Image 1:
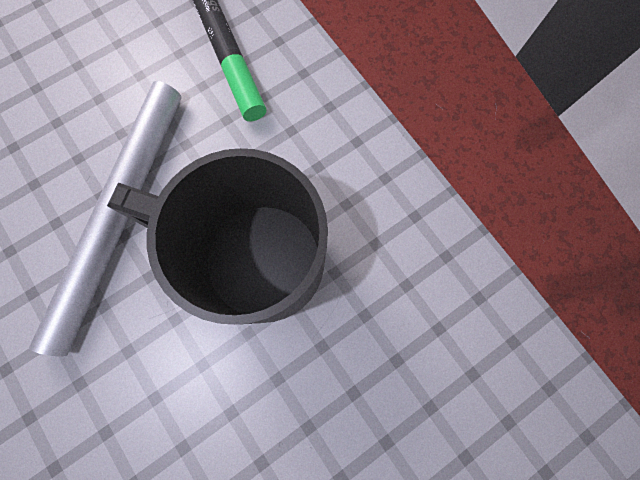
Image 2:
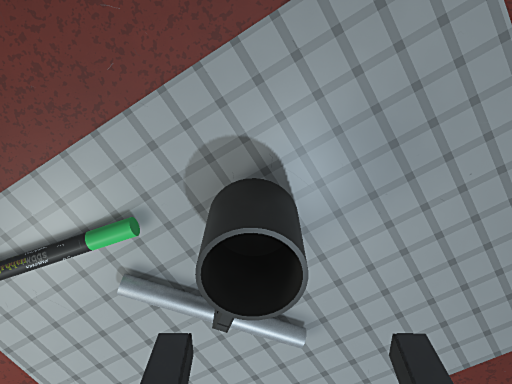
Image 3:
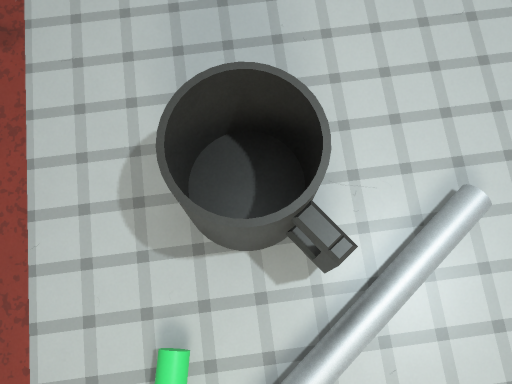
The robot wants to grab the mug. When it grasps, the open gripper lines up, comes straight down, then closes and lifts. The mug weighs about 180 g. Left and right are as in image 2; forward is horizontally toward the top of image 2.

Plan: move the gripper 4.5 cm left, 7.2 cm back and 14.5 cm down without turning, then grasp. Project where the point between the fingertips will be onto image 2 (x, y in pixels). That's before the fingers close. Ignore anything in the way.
(211, 264)

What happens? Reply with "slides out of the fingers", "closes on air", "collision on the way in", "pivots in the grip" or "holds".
holds
